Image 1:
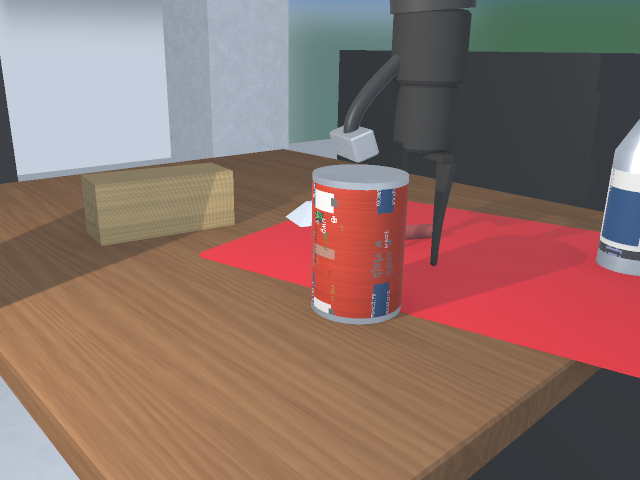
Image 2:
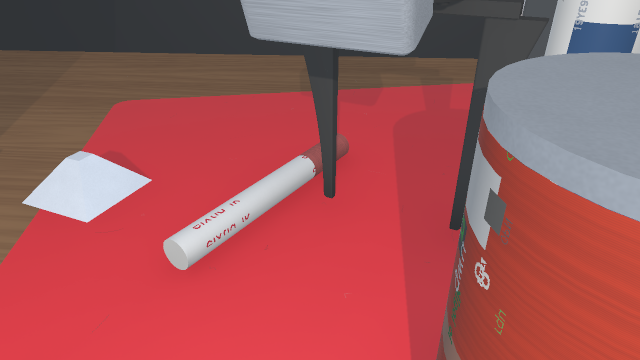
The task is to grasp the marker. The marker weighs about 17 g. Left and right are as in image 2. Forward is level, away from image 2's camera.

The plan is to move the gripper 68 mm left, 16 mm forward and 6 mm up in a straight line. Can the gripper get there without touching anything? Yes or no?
No
